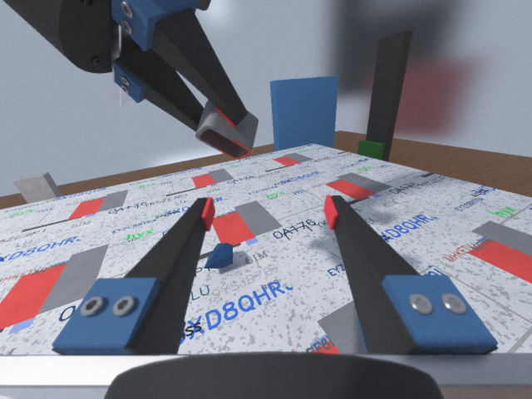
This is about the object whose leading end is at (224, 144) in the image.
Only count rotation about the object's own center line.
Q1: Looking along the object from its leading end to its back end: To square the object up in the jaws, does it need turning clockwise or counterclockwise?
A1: counterclockwise
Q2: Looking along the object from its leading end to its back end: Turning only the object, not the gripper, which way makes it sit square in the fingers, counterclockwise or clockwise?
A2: counterclockwise
